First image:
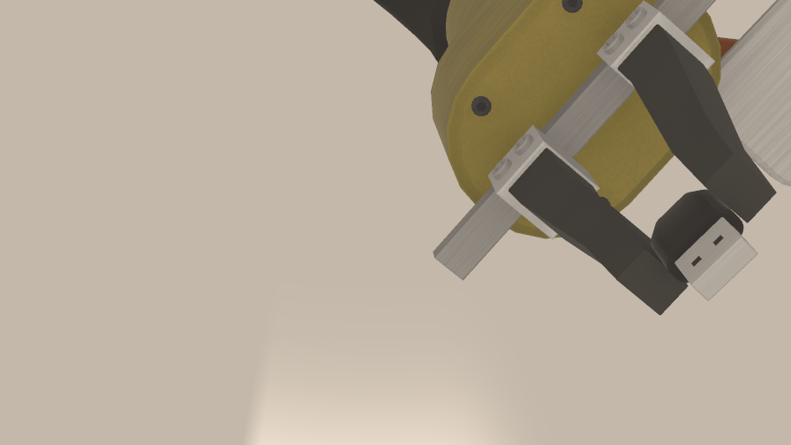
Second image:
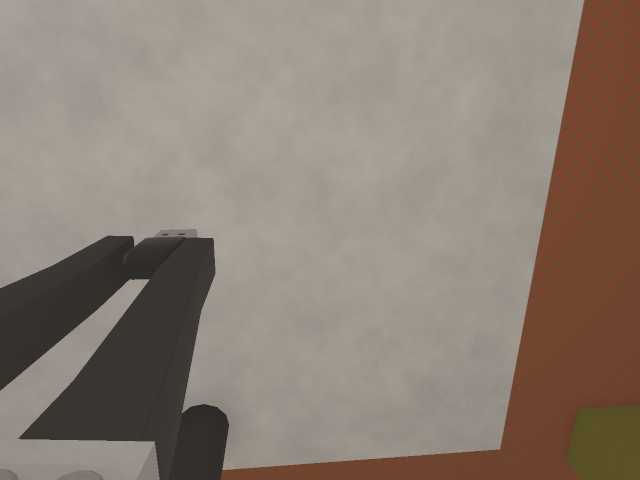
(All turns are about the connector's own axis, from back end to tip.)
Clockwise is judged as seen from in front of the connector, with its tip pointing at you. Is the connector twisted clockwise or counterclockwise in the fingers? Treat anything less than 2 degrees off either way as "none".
clockwise

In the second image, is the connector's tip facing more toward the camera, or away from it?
away
